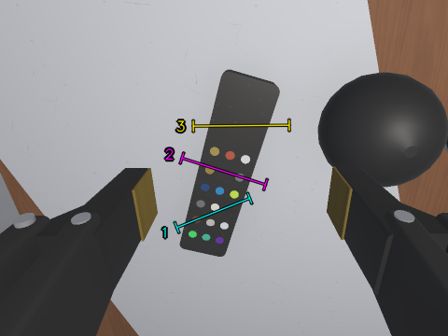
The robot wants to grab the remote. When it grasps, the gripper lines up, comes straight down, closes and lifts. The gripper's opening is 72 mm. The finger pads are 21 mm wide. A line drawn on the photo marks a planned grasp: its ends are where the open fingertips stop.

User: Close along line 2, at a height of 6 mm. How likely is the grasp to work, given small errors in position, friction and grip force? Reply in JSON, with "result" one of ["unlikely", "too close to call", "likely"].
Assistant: {"result": "likely"}
